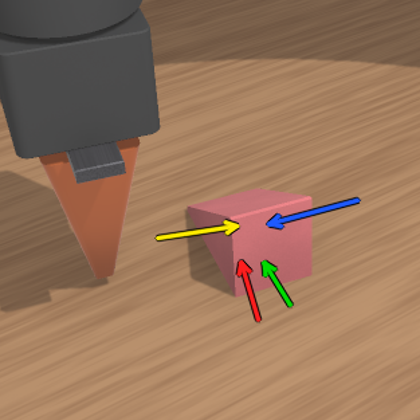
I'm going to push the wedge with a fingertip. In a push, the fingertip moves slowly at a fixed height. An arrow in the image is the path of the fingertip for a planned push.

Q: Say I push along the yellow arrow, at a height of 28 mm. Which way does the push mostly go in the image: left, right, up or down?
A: right

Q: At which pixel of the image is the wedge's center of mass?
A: [253, 229]

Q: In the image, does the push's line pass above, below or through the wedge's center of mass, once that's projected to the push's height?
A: Below it

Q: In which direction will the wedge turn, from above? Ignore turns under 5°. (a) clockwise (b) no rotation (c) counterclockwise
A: c
